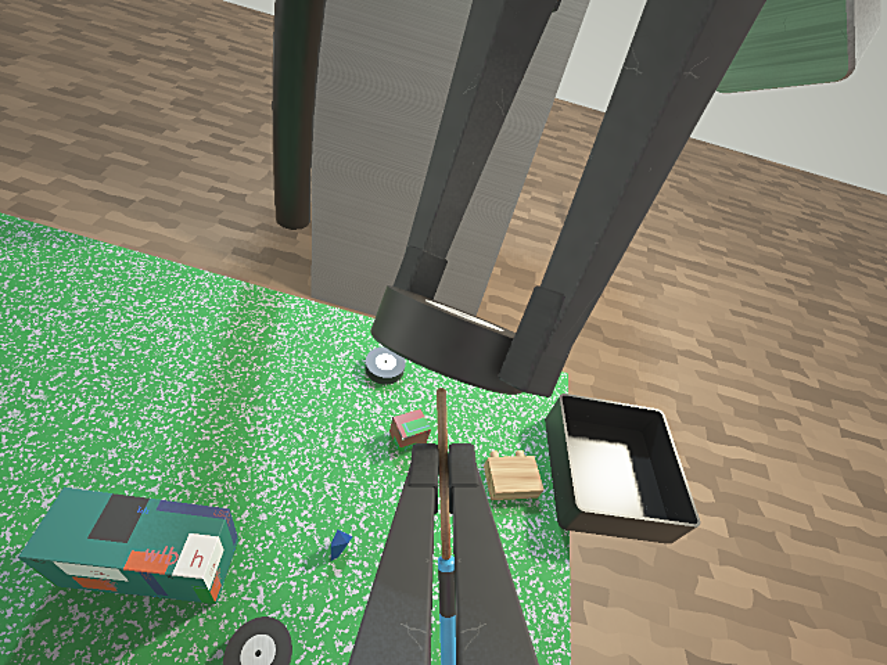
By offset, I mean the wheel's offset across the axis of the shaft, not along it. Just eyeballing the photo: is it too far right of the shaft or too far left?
It's too far right.
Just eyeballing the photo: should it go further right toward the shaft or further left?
It should go further left.
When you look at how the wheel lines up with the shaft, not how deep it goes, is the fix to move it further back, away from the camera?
Yes
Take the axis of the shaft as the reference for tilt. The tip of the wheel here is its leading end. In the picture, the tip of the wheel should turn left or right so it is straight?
right
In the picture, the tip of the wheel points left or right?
left
